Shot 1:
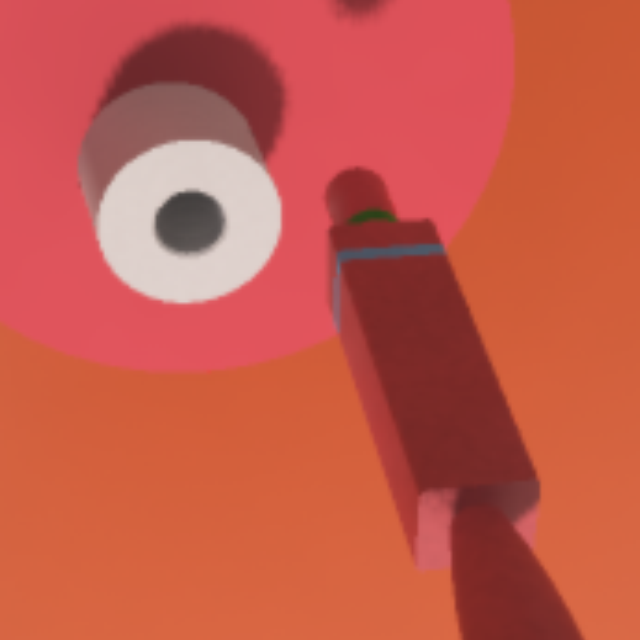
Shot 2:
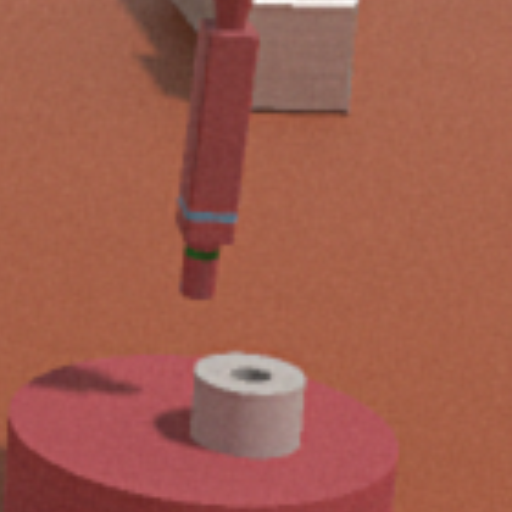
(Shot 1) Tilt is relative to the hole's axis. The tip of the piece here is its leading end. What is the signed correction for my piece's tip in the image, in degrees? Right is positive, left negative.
-3°

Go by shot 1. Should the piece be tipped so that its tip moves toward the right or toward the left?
Its tip should move toward the left.

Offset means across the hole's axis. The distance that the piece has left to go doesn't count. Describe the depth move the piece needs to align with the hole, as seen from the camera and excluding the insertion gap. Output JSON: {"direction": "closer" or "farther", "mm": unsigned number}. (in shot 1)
{"direction": "farther", "mm": 1}

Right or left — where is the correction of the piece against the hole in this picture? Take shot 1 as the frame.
Left
